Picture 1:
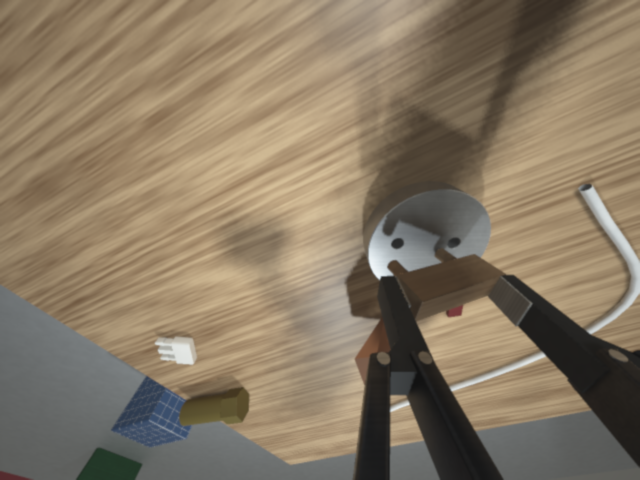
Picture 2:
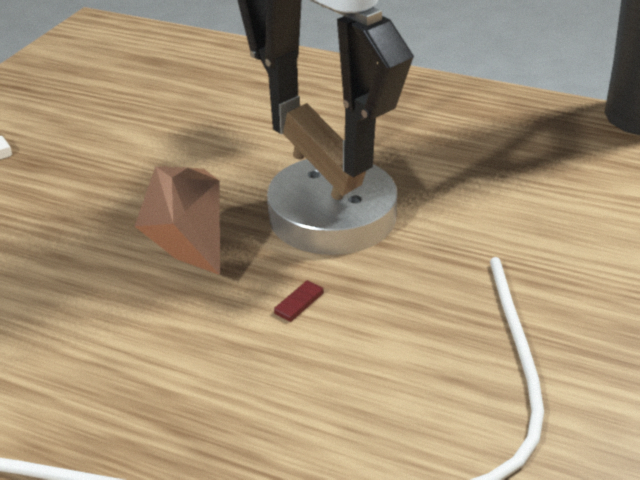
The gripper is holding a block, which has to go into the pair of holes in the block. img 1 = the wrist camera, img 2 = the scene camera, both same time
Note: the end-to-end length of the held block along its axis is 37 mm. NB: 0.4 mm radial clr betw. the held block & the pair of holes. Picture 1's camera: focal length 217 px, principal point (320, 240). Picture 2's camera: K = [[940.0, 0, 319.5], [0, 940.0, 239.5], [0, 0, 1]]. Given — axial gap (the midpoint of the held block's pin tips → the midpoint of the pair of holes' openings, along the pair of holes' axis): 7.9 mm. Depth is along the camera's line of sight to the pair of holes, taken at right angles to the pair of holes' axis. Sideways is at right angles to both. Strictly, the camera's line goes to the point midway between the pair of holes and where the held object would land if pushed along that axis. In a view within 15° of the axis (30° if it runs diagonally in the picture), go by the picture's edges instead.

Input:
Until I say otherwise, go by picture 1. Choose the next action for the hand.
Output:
Swing the block's back end 12 degrees to the left and 16 degrees toward the viewer, pivoting on its leading end. Shift the block 10.8 mm to the right. Then push it straight in.

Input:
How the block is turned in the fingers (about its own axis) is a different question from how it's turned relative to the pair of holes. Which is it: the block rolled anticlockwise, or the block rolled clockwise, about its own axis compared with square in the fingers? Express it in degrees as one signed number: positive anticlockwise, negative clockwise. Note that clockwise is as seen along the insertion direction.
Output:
-1
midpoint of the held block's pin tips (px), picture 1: (416, 258)
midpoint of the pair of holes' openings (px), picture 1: (425, 243)
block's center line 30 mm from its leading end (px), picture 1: (452, 289)
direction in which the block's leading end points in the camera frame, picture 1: [-0.34, -0.52, 0.78]
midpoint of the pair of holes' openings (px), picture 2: (334, 186)
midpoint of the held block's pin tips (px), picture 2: (317, 175)
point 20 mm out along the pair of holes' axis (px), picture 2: (334, 160)
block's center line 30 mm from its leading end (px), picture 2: (325, 145)
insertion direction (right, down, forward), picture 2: [0.01, 0.79, 0.61]
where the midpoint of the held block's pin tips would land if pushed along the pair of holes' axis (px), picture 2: (317, 185)
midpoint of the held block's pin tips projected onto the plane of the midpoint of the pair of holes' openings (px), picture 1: (411, 251)

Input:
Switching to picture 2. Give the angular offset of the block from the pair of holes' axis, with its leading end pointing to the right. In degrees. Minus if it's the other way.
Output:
-10

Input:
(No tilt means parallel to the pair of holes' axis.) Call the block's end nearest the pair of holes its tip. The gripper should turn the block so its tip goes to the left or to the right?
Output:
So the tip goes to the right.

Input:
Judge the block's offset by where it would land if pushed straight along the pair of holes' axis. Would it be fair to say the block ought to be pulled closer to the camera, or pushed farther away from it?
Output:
pulled

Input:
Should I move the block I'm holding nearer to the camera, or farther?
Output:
I should move it nearer.
